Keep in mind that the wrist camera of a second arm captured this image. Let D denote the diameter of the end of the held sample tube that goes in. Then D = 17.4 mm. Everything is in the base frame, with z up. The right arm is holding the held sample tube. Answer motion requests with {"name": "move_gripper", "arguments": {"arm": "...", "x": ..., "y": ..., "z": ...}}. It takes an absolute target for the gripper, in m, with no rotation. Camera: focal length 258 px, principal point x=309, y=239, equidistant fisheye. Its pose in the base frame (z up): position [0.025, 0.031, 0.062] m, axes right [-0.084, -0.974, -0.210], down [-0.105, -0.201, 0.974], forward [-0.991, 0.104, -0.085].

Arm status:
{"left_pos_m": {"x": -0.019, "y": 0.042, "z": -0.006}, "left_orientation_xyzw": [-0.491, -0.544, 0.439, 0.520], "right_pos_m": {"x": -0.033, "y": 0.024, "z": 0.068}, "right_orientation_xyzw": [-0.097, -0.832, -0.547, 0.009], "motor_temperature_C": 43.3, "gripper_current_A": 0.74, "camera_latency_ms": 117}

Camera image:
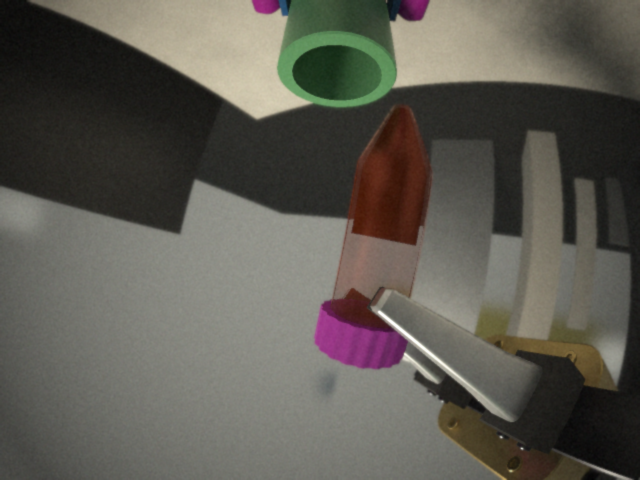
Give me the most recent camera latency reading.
117 ms
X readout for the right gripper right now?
-0.033
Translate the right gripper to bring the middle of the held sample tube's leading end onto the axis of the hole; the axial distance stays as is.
{"name": "move_gripper", "arguments": {"arm": "right", "x": -0.028, "y": 0.040, "z": 0.070}}
